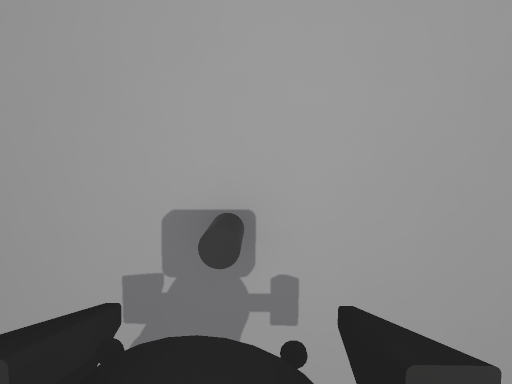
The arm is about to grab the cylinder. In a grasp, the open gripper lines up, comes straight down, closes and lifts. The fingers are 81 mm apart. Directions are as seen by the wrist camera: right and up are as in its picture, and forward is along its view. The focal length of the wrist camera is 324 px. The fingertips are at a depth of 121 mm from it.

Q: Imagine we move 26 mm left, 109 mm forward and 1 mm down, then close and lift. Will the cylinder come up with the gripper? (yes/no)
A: no

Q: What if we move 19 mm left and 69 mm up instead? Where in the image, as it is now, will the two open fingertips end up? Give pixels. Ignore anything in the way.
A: (70, 130) and (286, 132)

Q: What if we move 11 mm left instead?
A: (92, 313) and (308, 316)

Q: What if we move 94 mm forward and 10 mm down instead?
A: (180, 275) and (301, 277)

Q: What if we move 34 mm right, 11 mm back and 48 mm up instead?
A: (208, 183) and (446, 186)

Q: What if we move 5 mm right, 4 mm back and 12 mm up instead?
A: (130, 285) and (353, 288)

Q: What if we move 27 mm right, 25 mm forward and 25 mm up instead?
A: (204, 237) and (383, 239)

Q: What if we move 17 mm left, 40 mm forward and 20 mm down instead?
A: (121, 323) and (283, 325)

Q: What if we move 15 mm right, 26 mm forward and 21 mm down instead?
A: (178, 338) and (356, 340)
